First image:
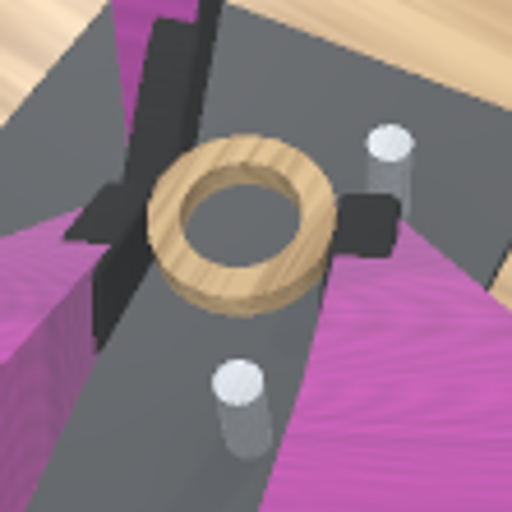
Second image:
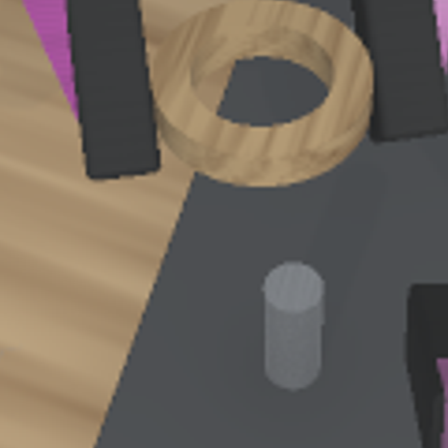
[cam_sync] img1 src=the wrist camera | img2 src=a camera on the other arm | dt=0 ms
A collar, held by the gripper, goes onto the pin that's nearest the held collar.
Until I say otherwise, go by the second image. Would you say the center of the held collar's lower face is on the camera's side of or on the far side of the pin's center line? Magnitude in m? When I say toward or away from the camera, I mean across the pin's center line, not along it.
Camera's side, 0.0015 m
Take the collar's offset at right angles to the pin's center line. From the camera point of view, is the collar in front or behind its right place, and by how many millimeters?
In front, 1.5 mm
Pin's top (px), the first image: [238, 382]
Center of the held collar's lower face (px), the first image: [244, 234]
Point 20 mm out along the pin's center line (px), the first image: [223, 298]
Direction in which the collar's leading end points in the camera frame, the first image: [-0.05, 0.62, 0.78]
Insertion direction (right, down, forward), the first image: [-0.06, 0.66, 0.75]
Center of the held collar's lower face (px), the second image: [262, 106]
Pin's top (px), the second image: [293, 287]
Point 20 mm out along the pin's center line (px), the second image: [295, 172]
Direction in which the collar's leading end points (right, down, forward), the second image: [-0.04, 0.68, 0.73]
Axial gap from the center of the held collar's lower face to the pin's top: 0.0318 m
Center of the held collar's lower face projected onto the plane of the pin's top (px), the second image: [264, 299]
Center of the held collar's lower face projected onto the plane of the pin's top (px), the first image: [264, 377]
